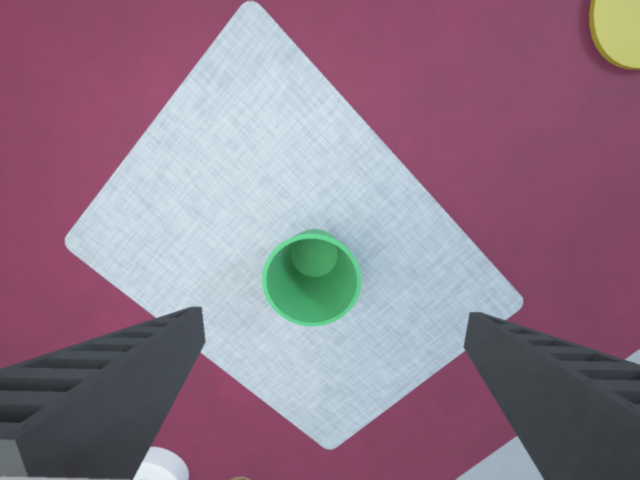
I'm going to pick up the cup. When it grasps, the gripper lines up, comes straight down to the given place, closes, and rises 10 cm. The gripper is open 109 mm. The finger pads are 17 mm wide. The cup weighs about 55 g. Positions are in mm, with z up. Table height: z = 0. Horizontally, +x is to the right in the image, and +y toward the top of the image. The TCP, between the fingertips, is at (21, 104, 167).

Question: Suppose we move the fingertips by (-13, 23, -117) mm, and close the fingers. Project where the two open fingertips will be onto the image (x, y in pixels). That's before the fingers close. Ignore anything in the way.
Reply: (247, 220) and (378, 222)

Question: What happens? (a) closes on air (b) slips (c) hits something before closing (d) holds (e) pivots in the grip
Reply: b

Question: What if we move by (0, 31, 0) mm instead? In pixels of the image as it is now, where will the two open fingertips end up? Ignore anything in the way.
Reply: (195, 254) and (477, 259)

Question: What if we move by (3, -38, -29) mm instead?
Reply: (239, 355) and (434, 359)

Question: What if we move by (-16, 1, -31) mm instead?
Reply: (199, 289) and (405, 293)

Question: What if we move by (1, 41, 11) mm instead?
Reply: (180, 233) and (504, 239)

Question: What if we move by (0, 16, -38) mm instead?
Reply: (231, 260) and (433, 263)

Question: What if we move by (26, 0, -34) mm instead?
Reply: (278, 289) and (481, 293)

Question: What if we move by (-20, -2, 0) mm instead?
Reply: (156, 329) and (417, 334)
